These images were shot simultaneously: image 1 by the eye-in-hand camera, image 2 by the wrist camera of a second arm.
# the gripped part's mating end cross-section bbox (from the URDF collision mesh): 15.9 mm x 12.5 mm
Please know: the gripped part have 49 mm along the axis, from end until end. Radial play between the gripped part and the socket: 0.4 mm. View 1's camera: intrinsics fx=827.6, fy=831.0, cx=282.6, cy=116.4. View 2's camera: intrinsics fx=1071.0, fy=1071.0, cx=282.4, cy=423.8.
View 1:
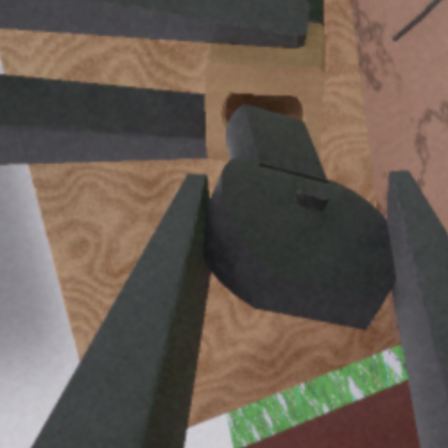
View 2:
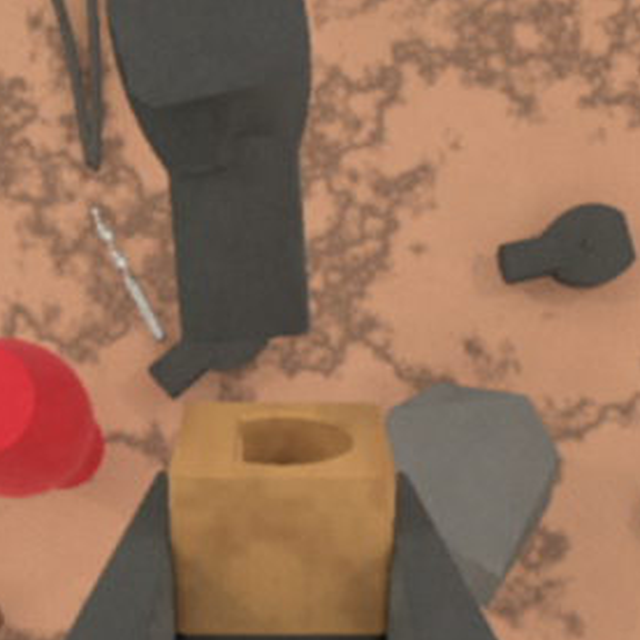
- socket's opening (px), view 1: (263, 115)
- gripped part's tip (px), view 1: (265, 130)
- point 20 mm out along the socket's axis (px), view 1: (258, 174)
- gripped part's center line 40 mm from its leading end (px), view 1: (306, 262)
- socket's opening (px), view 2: (282, 436)
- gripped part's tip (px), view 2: (242, 337)
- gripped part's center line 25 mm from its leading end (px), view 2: (225, 113)
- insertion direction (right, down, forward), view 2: [0.00, 0.94, 0.35]
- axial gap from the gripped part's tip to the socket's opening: 11.8 mm
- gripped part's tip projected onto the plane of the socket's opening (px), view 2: (243, 433)
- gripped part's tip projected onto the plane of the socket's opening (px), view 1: (268, 97)
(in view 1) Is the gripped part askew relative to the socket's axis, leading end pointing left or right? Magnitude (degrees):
left, 12°
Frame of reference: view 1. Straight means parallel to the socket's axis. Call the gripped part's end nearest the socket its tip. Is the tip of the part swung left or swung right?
It's swung left.
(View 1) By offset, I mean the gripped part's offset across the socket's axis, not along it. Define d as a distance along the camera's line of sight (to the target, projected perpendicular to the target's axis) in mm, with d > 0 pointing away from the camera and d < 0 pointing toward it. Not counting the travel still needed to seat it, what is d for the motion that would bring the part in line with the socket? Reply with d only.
4.6
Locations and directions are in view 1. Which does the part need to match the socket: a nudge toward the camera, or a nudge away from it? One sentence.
It needs a nudge away from the camera.
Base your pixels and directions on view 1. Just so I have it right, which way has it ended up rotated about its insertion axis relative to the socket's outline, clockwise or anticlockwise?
Clockwise
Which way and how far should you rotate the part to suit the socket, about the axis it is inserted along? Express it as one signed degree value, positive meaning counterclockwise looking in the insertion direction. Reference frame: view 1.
+22°
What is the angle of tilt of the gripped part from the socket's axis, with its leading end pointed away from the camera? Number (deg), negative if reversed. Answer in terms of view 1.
5
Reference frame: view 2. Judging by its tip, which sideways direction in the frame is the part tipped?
Right
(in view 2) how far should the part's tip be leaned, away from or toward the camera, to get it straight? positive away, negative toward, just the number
+13°
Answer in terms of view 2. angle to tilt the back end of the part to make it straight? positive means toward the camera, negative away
+13°
